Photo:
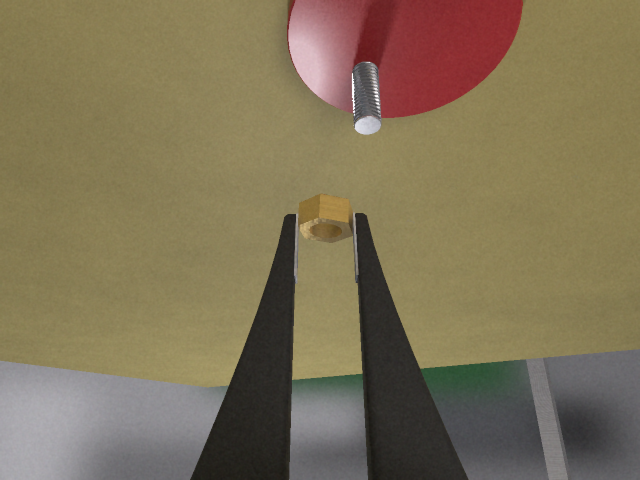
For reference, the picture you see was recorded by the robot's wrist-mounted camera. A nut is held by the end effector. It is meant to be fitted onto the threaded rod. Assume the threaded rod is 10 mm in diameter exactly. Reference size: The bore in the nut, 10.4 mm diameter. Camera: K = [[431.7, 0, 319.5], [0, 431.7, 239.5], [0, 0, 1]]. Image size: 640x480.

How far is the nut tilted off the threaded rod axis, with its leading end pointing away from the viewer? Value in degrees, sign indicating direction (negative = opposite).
0
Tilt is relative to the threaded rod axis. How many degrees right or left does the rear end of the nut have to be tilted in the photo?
2° right.
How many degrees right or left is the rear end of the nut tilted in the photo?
2° left.
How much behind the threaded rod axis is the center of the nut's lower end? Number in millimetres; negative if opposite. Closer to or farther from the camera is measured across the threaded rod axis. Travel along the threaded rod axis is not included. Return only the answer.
1.7
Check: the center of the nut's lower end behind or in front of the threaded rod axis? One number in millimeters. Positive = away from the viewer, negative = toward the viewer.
1.7
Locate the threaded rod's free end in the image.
(367, 126)
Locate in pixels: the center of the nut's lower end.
(326, 207)
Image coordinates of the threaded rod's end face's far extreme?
(367, 134)
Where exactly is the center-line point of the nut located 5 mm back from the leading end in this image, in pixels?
(326, 221)
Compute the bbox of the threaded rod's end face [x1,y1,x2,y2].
[354, 116, 381, 134]
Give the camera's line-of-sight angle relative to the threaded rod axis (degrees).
50
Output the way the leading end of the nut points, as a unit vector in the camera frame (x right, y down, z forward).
[0.05, -0.91, 0.42]
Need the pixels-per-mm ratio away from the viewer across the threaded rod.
1.9
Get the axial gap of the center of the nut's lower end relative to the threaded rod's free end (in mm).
31.0
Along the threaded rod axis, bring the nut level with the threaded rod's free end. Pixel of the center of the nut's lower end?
(326, 131)
